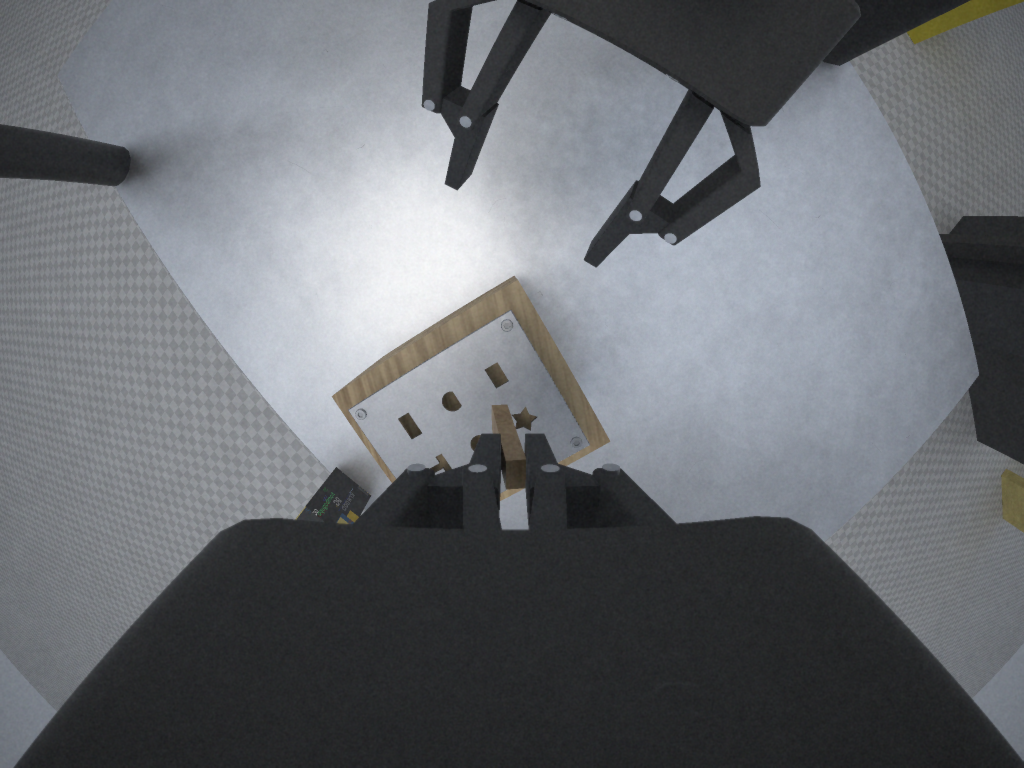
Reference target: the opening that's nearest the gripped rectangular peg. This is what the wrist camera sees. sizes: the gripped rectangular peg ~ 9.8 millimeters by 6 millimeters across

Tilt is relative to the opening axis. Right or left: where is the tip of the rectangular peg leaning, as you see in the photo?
left

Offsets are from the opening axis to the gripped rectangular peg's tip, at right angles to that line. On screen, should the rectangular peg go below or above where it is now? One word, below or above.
above

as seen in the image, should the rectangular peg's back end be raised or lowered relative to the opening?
it should be raised.

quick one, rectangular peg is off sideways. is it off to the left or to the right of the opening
to the right

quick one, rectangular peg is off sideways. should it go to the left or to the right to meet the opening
to the left

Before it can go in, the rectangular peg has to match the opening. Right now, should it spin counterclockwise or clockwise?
counterclockwise

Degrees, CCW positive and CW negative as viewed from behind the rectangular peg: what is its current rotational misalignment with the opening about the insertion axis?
-31°

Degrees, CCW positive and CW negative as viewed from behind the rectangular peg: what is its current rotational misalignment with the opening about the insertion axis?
-31°
